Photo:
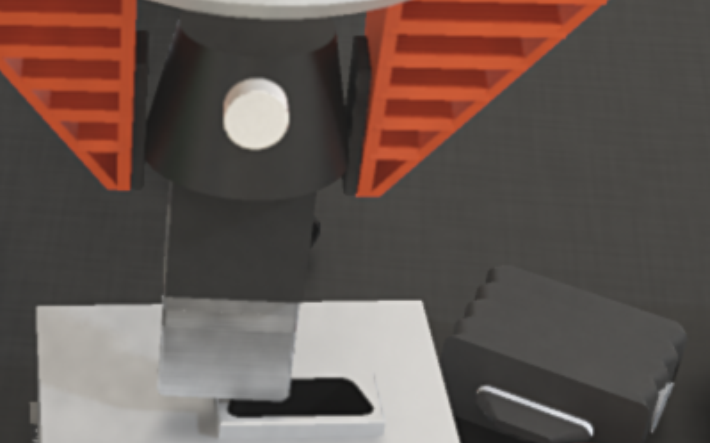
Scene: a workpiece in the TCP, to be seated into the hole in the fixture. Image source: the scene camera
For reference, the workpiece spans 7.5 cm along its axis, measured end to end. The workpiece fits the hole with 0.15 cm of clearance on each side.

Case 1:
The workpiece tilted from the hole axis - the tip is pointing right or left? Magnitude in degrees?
left, 1°
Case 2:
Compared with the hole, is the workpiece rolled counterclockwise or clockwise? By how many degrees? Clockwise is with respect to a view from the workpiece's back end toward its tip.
clockwise, 4°
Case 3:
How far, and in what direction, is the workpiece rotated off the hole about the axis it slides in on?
4 degrees clockwise
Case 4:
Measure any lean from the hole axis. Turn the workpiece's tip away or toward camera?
away
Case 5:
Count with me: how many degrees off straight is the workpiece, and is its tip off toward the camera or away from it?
5 degrees, toward the camera.
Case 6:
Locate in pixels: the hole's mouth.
[298, 397]
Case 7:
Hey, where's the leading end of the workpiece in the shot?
[221, 385]
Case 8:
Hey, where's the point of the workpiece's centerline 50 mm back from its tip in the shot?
[244, 155]
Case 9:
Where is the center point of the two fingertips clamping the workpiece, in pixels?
[242, 173]
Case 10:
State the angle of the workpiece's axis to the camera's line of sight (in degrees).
55°
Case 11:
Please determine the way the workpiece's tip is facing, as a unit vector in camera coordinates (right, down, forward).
[-0.02, 0.78, 0.62]
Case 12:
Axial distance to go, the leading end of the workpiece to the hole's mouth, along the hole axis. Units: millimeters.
1.5 mm
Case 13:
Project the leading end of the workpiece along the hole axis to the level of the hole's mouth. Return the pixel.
[221, 391]
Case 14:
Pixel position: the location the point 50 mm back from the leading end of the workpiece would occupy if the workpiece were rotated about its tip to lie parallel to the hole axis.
[238, 166]
